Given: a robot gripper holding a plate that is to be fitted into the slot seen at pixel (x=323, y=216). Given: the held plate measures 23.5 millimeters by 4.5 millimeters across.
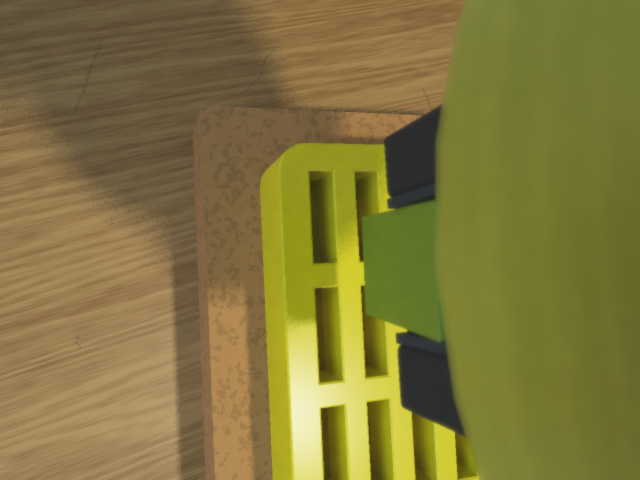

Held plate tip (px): x=372, y=264
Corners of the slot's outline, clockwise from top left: x=309, y=170, x=332, y=171, x=337, y=262, x=314, y=263
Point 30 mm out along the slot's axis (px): x=364, y=202
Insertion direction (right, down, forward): [-0.30, 0.06, 0.95]
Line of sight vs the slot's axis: 19°
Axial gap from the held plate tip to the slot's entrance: 20.0 mm
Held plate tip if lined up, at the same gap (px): x=348, y=208
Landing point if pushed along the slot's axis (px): x=344, y=266
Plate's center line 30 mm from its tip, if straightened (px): x=434, y=262
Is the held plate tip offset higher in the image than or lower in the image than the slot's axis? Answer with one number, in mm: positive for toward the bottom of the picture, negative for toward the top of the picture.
14.6
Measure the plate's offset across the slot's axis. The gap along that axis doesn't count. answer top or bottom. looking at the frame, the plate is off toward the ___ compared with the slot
bottom
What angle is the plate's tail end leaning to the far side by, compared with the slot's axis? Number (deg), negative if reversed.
-5
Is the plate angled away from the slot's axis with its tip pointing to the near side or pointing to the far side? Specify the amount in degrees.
Far side, 5°
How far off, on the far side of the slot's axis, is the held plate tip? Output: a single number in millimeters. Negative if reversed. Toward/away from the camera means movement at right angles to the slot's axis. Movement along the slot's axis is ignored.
3.3
